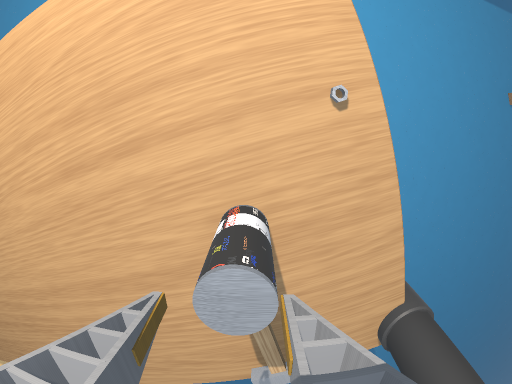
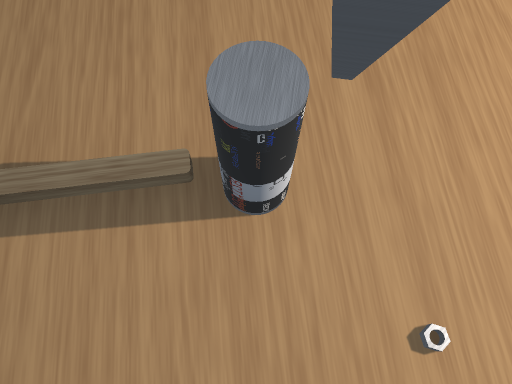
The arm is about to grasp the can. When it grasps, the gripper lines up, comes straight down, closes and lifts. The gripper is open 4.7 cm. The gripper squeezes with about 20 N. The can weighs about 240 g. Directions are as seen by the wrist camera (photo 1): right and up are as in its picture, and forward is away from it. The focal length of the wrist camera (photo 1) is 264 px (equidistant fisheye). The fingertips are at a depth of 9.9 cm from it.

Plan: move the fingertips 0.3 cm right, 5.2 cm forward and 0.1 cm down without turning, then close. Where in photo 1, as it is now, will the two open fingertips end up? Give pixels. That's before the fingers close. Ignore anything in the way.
[199, 267] and [278, 267]

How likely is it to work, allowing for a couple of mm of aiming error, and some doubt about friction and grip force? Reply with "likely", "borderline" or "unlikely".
unlikely
